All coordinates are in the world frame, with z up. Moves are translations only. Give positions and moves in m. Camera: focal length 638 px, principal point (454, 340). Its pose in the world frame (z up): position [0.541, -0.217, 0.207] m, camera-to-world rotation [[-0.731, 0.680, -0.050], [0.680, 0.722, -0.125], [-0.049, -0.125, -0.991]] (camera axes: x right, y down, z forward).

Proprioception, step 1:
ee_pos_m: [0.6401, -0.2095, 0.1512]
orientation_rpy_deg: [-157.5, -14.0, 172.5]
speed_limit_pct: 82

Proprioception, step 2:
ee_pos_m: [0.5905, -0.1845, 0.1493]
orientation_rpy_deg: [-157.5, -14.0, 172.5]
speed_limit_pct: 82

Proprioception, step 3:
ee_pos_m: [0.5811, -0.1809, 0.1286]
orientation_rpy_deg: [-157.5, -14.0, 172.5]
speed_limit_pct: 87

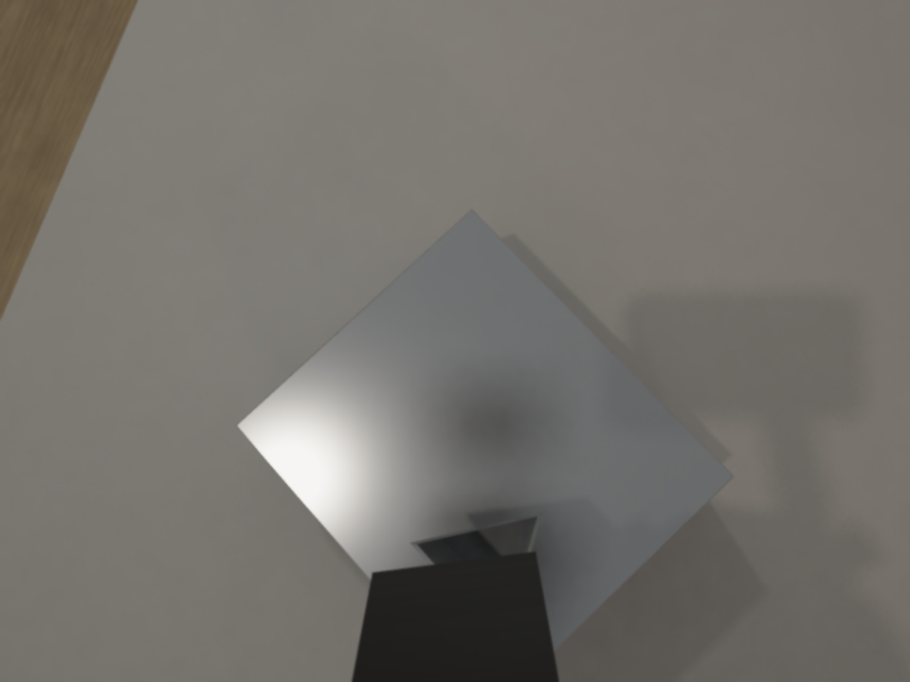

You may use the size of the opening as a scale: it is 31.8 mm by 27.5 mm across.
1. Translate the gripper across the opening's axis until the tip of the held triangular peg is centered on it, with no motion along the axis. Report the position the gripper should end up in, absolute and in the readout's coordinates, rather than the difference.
[0.5803, -0.1753, 0.1286]
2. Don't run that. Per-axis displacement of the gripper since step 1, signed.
[-0.0590, 0.0286, -0.0226]
